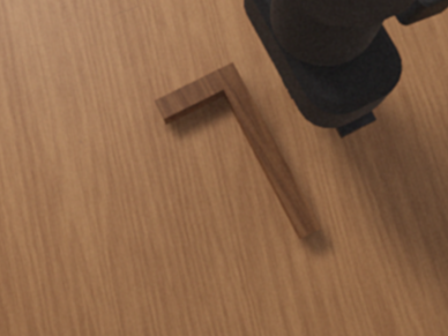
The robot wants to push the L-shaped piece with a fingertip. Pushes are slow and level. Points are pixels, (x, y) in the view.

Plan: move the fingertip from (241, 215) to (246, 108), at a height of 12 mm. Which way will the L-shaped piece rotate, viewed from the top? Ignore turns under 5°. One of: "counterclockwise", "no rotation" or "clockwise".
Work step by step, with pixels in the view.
In the view, it goes mostly up.
The center of mass is at (245, 136).
The push's line passes through the center of mass.
Pushing up, through the center of mass, slides it with almost no turn.
Answer: no rotation
